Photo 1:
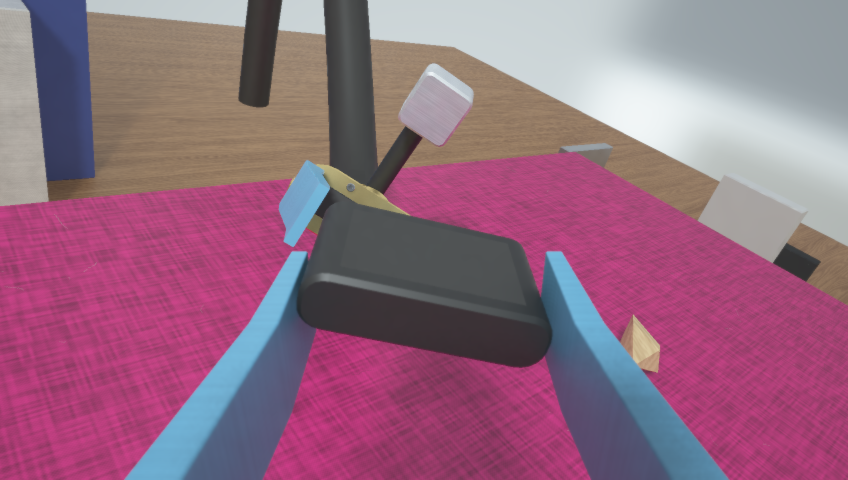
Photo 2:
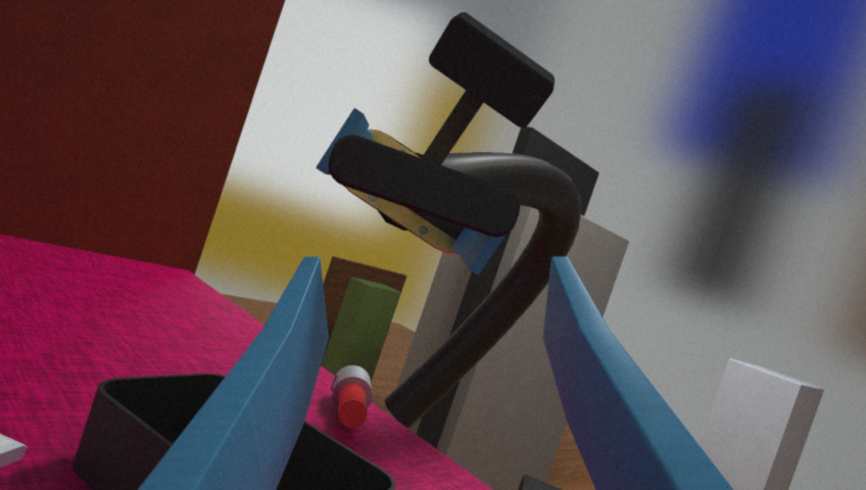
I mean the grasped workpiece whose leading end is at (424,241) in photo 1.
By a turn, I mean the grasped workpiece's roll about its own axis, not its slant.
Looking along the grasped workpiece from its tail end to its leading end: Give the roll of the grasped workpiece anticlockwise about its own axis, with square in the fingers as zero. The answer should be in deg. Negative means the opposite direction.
-15
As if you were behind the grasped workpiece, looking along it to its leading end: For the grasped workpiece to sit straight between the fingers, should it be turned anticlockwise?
Yes
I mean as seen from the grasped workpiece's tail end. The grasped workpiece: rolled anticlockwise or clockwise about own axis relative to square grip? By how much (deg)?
15° clockwise
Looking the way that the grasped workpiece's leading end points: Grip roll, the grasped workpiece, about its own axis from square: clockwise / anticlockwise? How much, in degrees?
15° clockwise
